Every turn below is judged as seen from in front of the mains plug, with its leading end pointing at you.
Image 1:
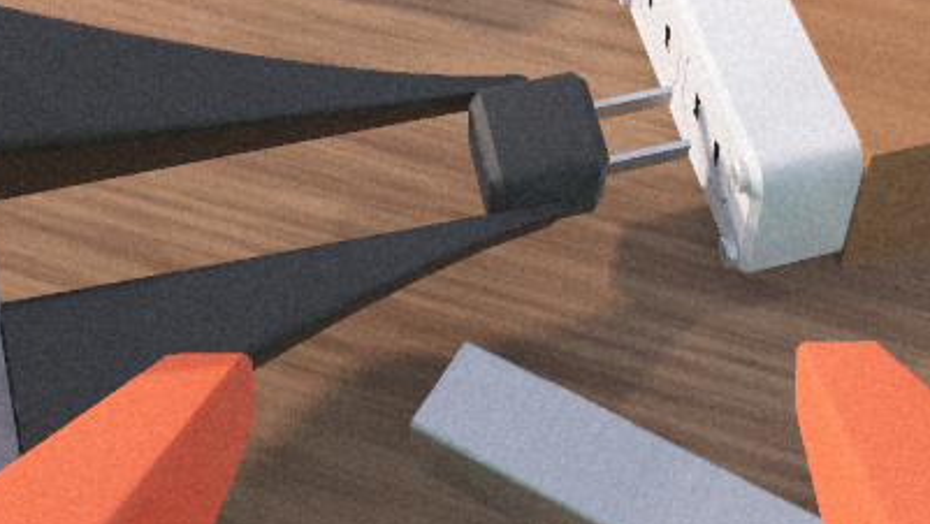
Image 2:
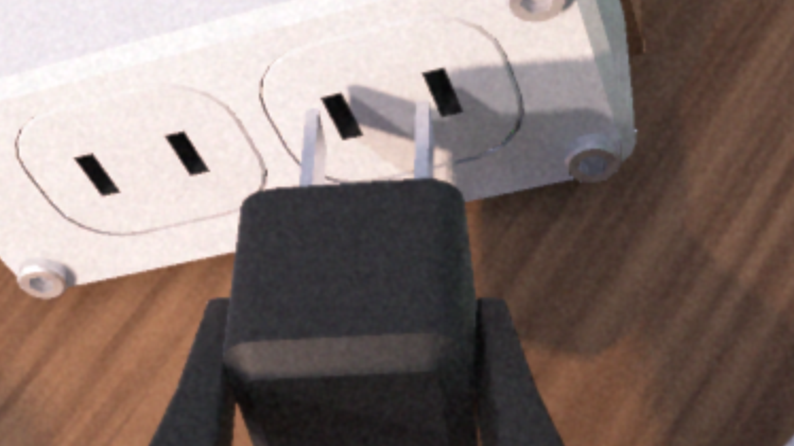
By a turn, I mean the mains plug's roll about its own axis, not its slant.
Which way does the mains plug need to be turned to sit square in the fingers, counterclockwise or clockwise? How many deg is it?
8.0° counterclockwise
